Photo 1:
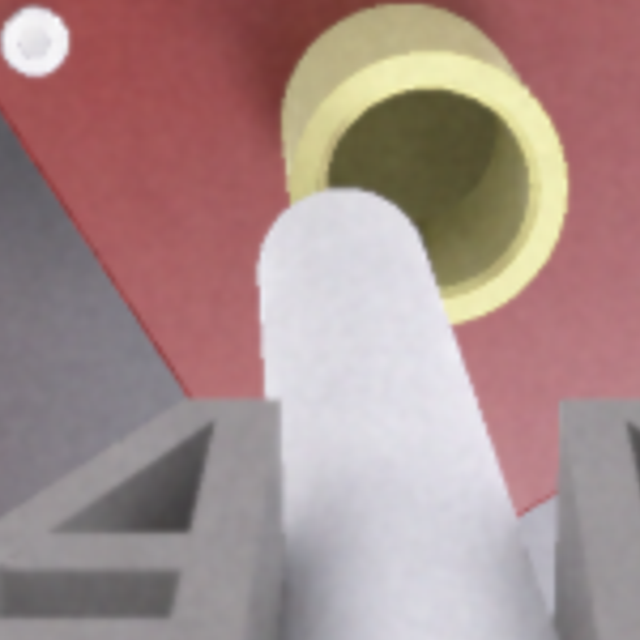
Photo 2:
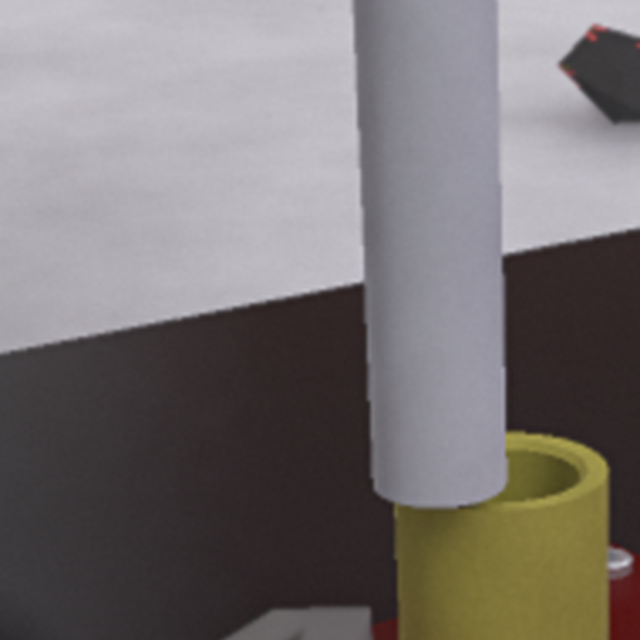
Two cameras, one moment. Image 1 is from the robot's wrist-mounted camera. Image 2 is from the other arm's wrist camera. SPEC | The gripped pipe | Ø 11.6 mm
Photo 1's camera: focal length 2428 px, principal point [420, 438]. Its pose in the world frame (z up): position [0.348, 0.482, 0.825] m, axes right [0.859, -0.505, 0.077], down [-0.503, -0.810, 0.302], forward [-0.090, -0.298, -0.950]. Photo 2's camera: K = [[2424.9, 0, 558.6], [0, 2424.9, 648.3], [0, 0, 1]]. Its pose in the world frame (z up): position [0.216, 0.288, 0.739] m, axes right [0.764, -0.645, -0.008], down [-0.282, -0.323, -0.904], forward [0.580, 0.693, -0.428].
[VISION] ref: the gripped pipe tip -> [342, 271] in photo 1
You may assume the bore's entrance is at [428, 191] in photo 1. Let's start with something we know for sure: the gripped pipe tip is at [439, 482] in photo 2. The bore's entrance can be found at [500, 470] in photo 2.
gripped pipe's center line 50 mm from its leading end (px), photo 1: [389, 510]
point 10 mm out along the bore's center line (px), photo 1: [441, 223]
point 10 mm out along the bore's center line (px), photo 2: [498, 363]
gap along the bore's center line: 1.3 mm
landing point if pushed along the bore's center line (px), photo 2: [440, 496]
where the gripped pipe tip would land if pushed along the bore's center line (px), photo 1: [341, 267]
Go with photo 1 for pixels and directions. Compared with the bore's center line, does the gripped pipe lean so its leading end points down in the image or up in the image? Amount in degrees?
0°
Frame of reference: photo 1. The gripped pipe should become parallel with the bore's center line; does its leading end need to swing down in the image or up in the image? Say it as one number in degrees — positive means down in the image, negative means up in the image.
0
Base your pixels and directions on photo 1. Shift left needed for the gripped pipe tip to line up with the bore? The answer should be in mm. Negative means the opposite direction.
-6.1
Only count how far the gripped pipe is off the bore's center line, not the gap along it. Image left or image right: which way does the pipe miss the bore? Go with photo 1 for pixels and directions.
Image left
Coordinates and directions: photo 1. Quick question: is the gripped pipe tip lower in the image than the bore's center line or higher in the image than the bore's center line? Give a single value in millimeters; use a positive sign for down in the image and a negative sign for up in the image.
5.2
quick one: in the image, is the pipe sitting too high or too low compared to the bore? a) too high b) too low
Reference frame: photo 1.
b
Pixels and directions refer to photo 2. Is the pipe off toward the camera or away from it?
toward
